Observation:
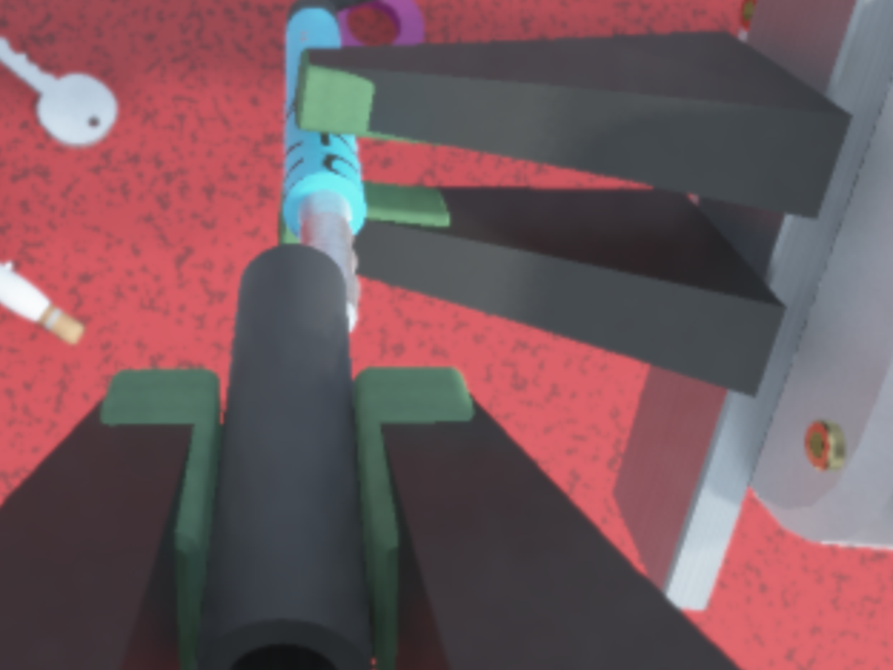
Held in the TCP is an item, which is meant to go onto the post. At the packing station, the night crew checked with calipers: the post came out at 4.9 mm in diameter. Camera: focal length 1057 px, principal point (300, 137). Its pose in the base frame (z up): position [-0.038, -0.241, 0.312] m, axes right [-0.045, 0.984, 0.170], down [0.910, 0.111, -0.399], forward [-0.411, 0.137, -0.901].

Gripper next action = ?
Move the item 3 mm right and 3 mm farther from the camera. Then guide it straight on.
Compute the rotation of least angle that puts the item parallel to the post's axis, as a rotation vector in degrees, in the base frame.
[0, -1, 0]
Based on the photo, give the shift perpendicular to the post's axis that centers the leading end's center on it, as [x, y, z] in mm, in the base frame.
[1.7, 3.3, -1.4]
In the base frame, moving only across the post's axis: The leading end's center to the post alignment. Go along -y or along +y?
+y
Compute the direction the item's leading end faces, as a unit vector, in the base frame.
[-0.73, 0.09, -0.68]
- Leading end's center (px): (292, 289)
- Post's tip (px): (331, 317)
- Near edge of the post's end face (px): (330, 296)
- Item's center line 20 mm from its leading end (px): (288, 463)
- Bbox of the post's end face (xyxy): [306, 296, 355, 339]
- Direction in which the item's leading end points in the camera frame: [0.00, -0.38, 0.93]
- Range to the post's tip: 8.3 cm
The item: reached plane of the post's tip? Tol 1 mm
Yes
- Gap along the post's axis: 0 mm
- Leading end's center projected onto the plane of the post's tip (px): (292, 287)
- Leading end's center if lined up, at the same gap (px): (331, 319)
